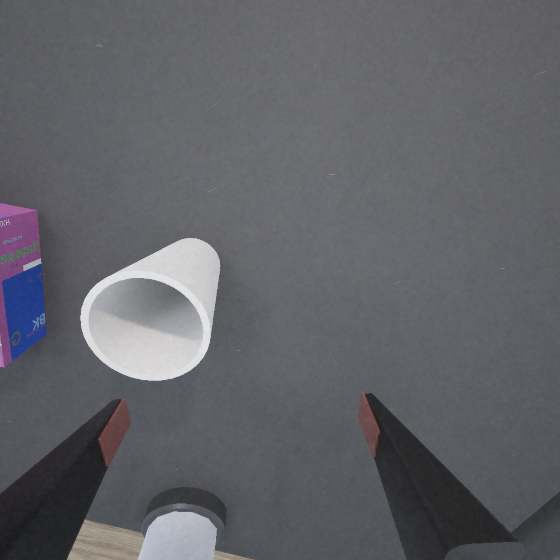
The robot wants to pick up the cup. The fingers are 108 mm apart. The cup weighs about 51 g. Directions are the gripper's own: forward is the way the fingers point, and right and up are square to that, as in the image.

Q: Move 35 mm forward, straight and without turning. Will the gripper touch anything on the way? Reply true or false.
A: true

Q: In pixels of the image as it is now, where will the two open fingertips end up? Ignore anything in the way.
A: (154, 363) and (342, 360)
